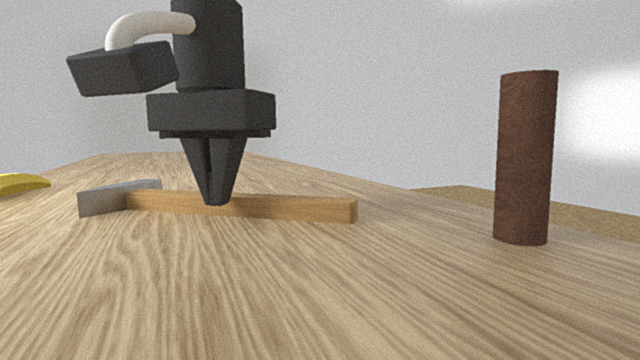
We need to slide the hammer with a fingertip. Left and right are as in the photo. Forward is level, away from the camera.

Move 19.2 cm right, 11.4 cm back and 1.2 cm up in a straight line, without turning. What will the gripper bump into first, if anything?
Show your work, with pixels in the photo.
Path of the gripper's tip: (217, 204) to (518, 219)
Height above the table: 1.4 cm to 2.6 cm
Nothing is in the way.
Answer: Nothing
